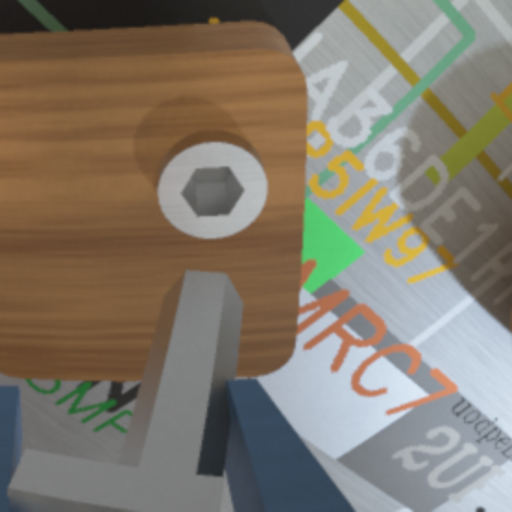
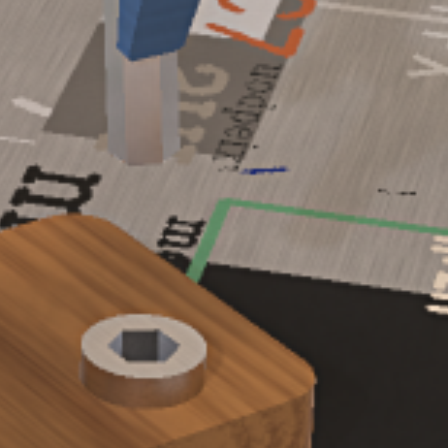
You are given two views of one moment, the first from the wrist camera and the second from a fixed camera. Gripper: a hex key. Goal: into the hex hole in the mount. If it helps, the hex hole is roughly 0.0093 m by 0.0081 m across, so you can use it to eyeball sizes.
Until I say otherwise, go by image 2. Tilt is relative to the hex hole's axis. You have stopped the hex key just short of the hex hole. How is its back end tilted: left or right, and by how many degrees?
Left, 4°

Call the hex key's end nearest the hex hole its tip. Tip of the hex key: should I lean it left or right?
Left.

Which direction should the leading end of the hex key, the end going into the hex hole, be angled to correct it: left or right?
left

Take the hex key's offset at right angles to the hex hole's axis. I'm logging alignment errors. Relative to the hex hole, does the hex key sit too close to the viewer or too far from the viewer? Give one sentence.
It sits too far from the viewer.

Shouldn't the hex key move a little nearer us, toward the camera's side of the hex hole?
Yes

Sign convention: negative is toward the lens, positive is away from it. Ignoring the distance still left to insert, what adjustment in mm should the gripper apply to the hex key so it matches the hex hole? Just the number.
-2

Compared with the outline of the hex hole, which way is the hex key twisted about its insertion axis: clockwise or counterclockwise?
It's twisted clockwise.

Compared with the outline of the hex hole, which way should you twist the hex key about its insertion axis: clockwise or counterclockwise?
Twist it counterclockwise.

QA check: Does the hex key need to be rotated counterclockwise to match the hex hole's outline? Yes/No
Yes

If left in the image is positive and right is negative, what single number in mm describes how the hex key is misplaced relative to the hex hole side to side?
+1 mm

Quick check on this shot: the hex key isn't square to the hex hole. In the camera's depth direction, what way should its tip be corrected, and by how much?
Away from the camera, 6°

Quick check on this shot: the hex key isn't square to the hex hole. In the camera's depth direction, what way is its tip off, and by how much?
Toward the camera, 6°
